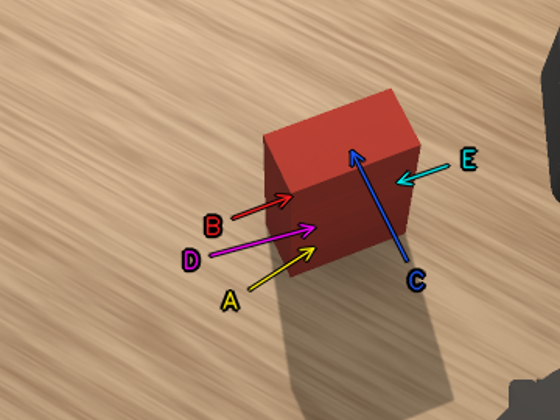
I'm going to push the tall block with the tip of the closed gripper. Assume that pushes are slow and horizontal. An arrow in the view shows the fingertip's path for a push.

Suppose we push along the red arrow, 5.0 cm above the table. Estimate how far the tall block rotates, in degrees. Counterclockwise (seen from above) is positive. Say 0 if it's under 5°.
0
